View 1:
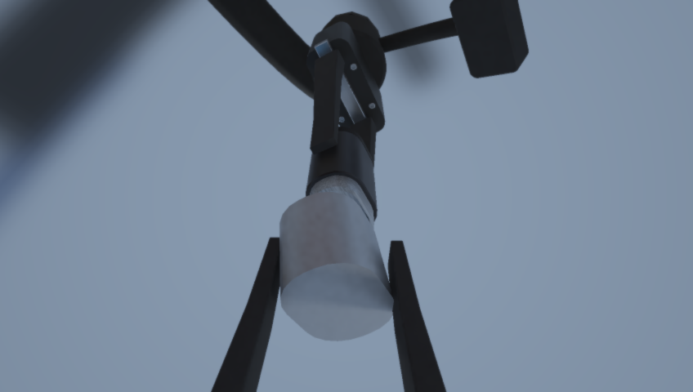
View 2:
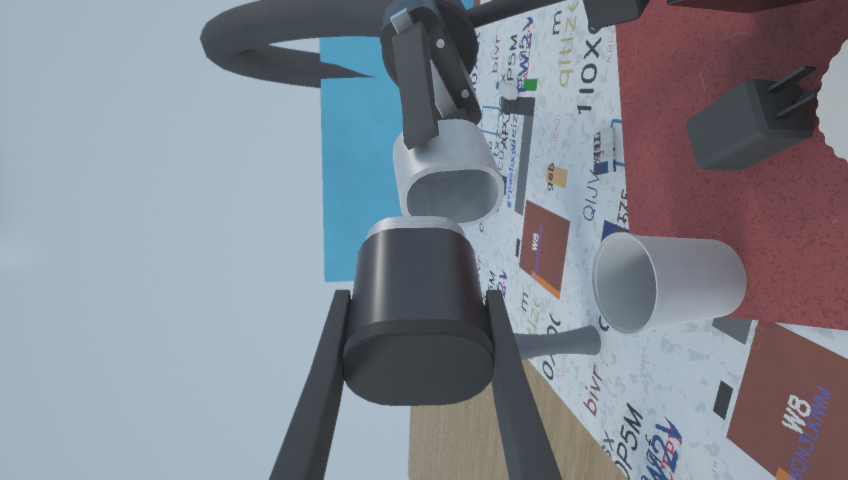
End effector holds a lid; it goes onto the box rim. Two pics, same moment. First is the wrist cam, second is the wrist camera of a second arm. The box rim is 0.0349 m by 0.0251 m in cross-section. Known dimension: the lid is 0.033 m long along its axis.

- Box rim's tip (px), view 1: (341, 217)
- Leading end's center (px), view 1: (329, 233)
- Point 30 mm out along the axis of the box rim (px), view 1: (340, 265)
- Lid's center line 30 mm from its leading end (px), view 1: (339, 298)
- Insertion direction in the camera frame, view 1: [0.01, -0.59, 0.80]
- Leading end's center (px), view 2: (452, 198)
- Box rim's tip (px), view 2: (416, 246)
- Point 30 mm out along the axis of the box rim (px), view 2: (415, 200)
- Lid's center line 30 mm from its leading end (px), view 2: (440, 155)
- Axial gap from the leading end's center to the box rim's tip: 27 mm
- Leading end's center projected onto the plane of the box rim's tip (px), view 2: (458, 239)
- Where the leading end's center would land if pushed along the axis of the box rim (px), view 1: (331, 192)
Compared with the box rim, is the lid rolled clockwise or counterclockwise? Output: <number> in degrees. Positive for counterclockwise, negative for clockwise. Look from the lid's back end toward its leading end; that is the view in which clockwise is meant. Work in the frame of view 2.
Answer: -1
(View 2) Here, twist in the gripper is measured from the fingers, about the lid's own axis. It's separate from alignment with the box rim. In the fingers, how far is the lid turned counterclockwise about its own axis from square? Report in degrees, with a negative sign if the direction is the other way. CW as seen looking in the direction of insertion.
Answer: 27
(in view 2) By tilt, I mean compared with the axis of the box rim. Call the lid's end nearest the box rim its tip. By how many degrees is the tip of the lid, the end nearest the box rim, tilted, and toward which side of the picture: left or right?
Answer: 6° to the right
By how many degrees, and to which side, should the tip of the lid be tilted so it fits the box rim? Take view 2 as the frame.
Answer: 6° to the left
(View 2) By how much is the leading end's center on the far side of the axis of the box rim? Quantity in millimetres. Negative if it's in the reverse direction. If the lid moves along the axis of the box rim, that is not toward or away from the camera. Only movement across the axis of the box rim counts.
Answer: -1
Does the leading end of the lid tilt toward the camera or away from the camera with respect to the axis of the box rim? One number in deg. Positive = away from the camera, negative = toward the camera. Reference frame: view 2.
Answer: 7
